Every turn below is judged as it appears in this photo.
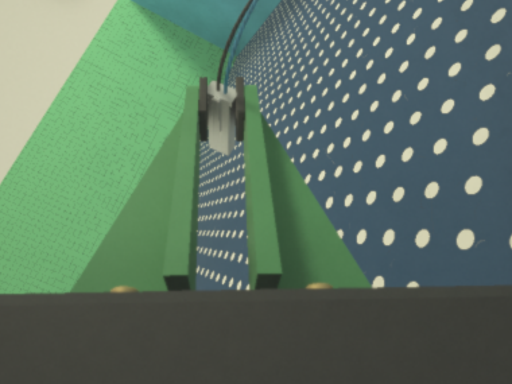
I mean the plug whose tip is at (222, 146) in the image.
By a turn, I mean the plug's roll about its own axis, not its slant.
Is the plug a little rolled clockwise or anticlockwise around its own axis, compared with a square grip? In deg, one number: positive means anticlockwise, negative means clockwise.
-29

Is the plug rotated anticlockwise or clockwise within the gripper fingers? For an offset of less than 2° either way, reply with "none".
Clockwise

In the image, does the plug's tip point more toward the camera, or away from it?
Away
